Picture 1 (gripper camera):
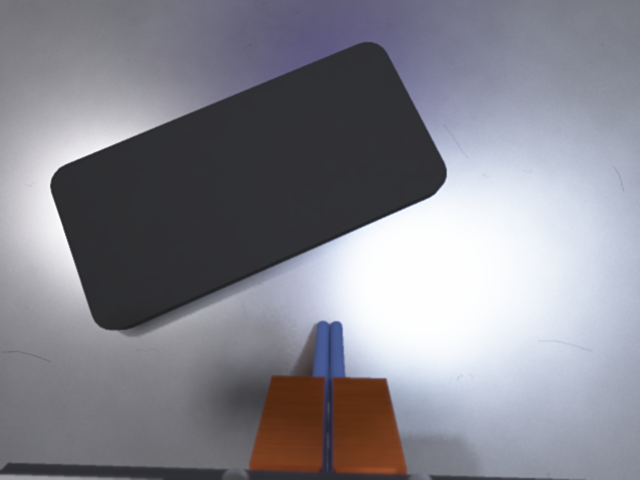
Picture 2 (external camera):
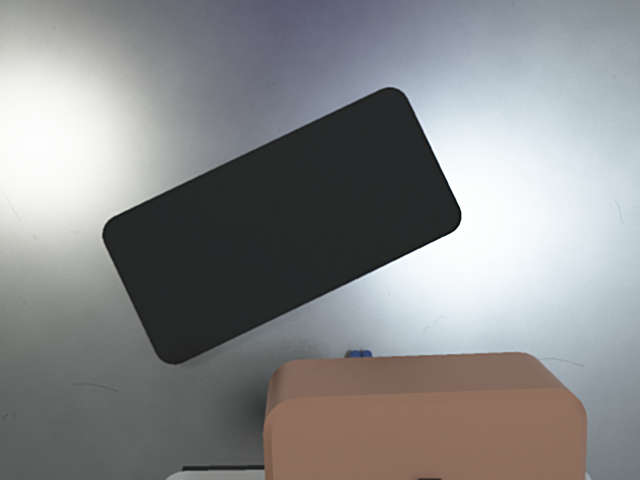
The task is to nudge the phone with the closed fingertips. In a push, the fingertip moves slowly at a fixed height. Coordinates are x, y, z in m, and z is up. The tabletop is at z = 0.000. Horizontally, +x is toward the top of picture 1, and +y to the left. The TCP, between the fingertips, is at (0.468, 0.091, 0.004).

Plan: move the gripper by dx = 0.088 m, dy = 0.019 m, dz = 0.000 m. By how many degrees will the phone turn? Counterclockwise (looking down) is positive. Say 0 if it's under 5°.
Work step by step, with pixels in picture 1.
The push goes from (329, 340) to (283, 123).
In picture 1, it goes mostly up.
The center of mass is at (249, 181).
The push's line passes right of the center of mass.
Pushing up, right of the center of mass, turns it counterclockwise.
Answer: 37

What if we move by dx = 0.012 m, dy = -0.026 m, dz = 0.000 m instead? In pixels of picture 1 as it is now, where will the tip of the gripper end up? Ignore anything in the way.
(396, 308)

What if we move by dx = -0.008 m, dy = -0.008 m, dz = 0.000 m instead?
(351, 363)

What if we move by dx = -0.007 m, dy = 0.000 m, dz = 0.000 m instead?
(329, 361)

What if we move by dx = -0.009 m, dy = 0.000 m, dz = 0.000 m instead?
(329, 367)
